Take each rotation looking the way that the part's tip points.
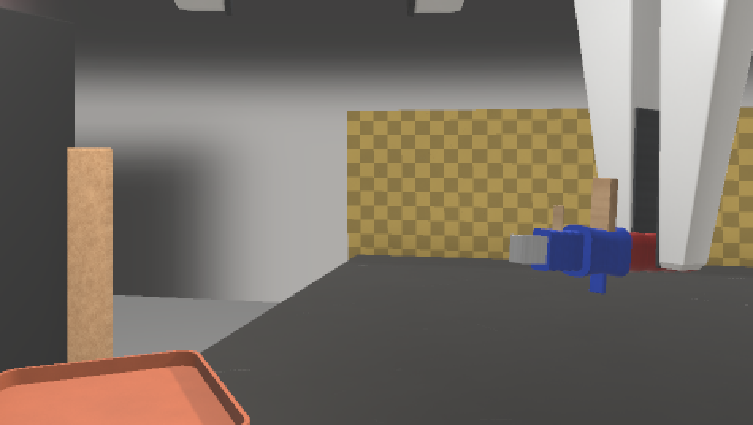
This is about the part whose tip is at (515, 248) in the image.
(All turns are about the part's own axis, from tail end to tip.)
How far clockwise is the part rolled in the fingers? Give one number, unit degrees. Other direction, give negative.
0
